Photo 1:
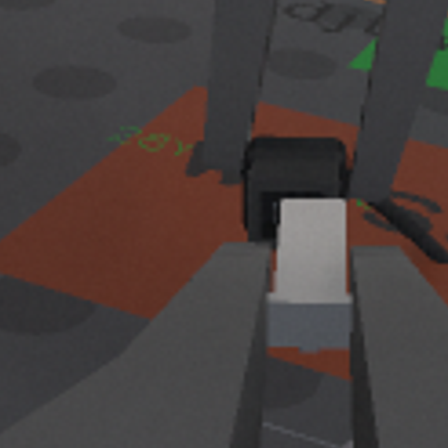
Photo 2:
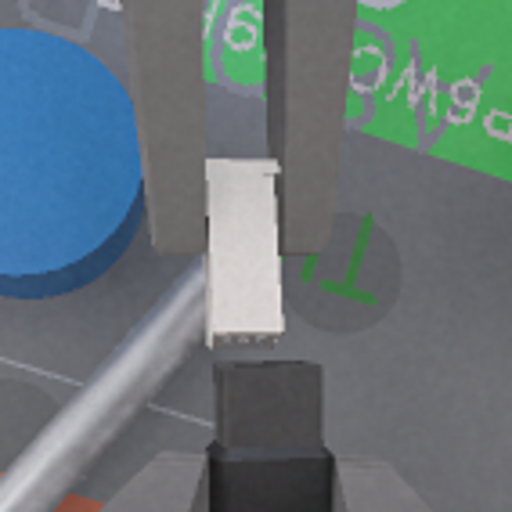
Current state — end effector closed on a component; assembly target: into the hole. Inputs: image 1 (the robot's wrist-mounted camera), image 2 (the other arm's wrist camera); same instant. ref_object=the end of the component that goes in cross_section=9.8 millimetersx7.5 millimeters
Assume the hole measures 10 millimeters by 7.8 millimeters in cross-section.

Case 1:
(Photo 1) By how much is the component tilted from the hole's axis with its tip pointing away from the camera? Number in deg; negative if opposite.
-18
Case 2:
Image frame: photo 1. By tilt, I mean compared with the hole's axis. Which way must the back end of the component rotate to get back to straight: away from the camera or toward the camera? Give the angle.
Toward the camera, 18°
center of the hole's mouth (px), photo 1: [293, 215]
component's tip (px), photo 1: [313, 217]
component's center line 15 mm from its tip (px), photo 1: [311, 277]
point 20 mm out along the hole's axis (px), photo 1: [289, 256]
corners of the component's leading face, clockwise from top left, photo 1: [281, 196], [346, 198], [344, 238], [281, 236]
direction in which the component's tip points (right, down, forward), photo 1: [0.02, -0.59, 0.81]
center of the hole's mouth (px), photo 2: [266, 363]
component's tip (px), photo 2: [245, 341]
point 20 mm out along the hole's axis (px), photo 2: [264, 222]
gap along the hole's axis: 3 mm
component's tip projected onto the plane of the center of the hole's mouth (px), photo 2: [245, 364]
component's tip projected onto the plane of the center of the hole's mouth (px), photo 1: [313, 211]
